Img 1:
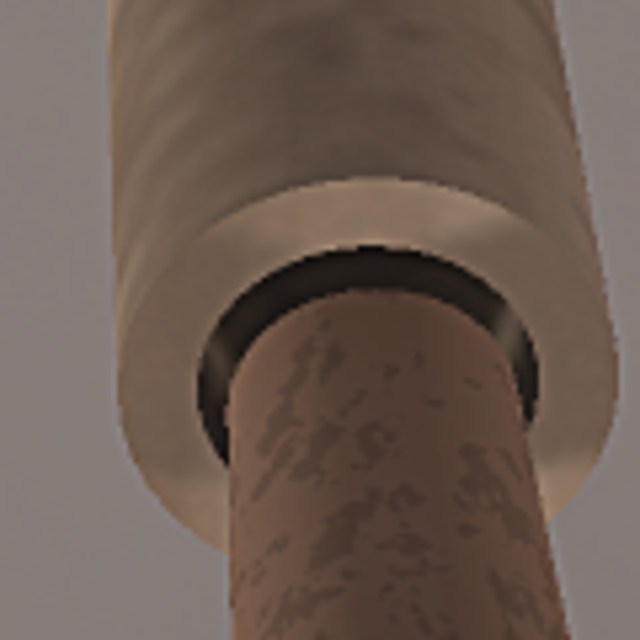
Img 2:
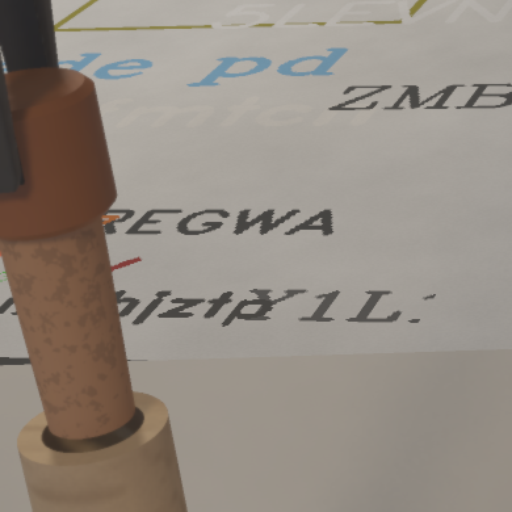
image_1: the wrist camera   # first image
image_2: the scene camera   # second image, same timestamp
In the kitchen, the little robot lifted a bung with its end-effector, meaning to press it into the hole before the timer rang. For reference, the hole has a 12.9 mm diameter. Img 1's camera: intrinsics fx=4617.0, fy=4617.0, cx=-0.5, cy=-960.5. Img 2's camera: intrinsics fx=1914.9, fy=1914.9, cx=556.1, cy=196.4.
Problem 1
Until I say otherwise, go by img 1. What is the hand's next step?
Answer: It's lined up and straight, so guide it straight in.
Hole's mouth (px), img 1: (367, 387)
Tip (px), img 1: (373, 408)
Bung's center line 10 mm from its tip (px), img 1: (393, 594)
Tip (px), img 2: (92, 417)
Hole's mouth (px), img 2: (93, 427)
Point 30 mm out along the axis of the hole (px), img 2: (46, 209)
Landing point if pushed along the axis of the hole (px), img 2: (94, 427)
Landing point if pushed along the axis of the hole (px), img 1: (370, 383)
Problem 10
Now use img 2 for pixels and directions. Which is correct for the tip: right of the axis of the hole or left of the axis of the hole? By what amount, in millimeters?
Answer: 0 mm
